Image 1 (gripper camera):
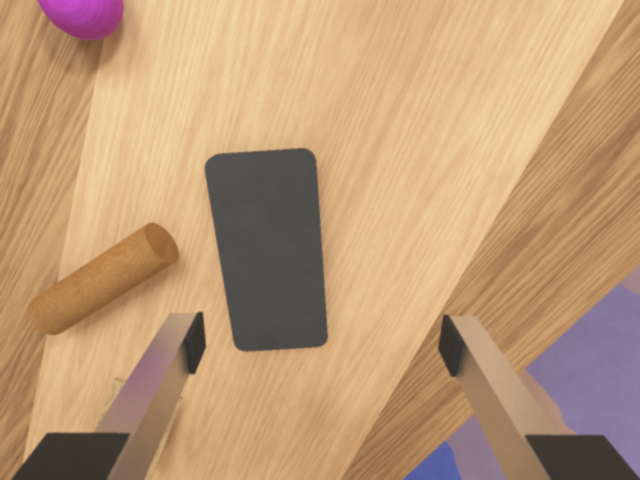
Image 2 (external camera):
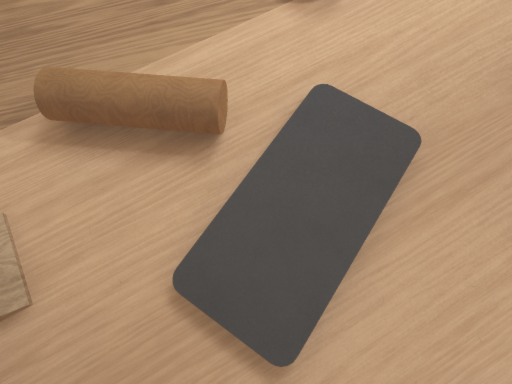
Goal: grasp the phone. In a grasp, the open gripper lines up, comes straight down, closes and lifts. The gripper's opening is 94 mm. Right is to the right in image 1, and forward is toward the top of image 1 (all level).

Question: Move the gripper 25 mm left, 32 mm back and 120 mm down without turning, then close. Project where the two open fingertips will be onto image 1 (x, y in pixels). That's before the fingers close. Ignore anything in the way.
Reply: [217, 270] and [349, 272]

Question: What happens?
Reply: The fingers miss it, and close on air.

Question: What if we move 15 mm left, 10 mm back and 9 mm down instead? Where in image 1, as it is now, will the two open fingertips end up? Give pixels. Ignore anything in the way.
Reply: [179, 337] and [397, 339]

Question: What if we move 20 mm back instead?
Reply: [210, 369] and [434, 371]

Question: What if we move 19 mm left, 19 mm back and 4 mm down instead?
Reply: [165, 363] and [387, 365]

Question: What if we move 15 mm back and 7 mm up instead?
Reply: [204, 370] and [440, 371]
